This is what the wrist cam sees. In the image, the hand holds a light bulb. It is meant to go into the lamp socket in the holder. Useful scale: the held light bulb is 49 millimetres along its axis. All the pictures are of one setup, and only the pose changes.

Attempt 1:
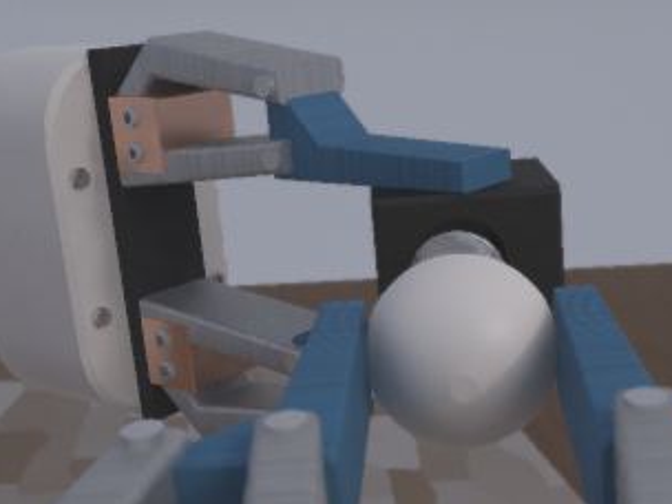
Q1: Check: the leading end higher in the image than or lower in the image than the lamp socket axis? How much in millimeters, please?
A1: 3.0 mm higher
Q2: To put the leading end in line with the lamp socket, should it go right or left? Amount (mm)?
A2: 1.8 mm right
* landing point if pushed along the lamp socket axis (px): (450, 250)
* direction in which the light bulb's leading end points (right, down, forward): [-0.01, -0.33, 0.94]

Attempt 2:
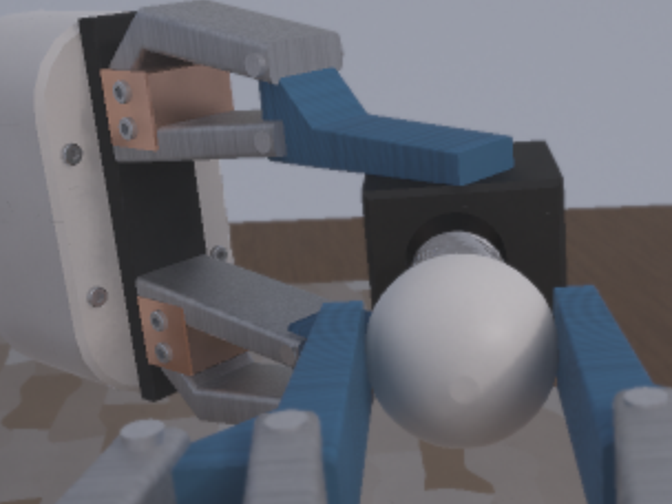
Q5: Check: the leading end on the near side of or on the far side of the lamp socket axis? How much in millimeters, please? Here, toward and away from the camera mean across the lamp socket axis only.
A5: 0.0 mm
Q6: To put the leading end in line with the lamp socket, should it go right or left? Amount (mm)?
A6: 0.0 mm
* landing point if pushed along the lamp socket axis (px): (455, 261)
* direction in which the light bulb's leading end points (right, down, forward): [-0.01, -0.33, 0.94]

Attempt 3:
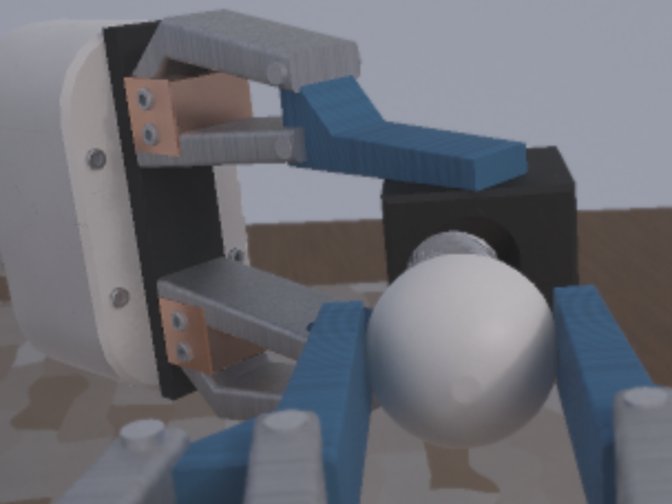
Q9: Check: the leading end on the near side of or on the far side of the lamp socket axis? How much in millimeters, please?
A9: 2.9 mm to the near side
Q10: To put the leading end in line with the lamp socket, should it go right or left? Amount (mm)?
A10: 3.5 mm right
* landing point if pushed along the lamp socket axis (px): (451, 250)
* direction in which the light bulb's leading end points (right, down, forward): [-0.03, -0.33, 0.94]

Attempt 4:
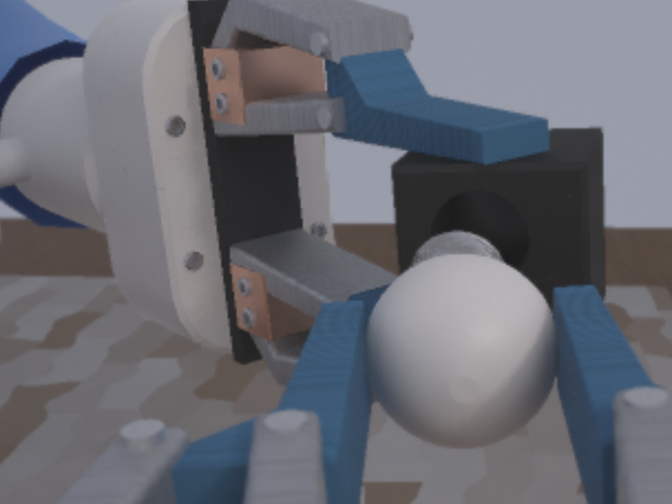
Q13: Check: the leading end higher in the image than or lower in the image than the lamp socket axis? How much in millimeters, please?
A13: 3.0 mm lower
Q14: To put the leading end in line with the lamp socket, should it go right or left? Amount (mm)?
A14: 1.5 mm right
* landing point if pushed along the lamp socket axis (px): (471, 254)
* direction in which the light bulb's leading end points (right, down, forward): [-0.01, -0.33, 0.94]

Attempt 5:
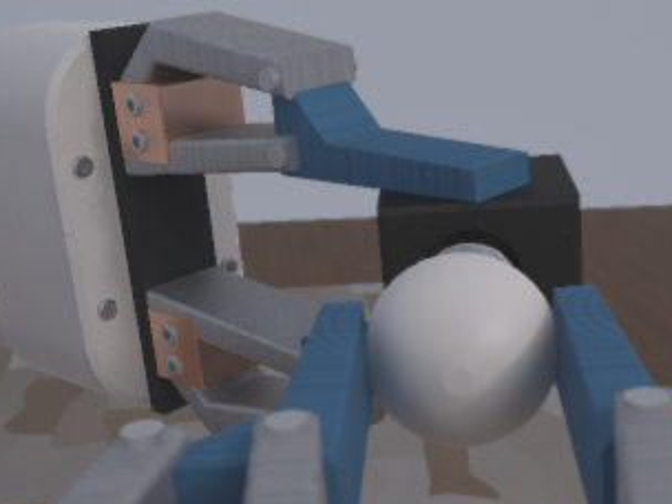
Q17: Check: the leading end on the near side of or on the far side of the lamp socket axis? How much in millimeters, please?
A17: 0.3 mm to the near side
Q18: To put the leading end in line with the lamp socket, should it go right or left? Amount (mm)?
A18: 0.4 mm right
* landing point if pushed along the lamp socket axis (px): (468, 277)
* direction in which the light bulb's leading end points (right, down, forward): [0.06, -0.27, 0.96]

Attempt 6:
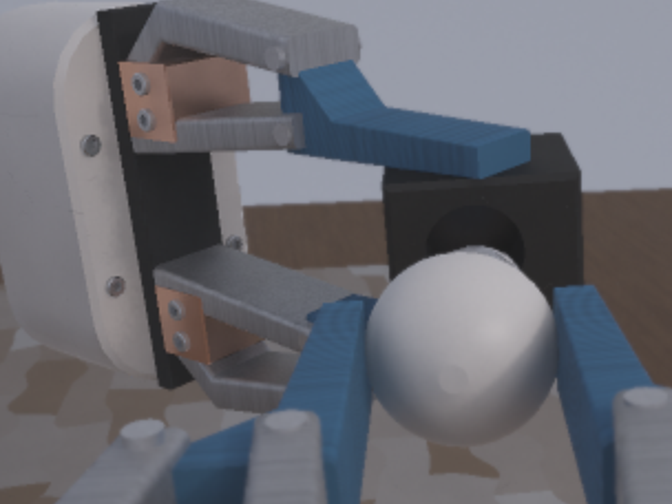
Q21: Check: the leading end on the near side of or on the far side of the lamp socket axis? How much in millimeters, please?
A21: 3.1 mm to the far side
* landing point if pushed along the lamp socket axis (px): (475, 269)
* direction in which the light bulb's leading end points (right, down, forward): [0.10, -0.25, 0.96]
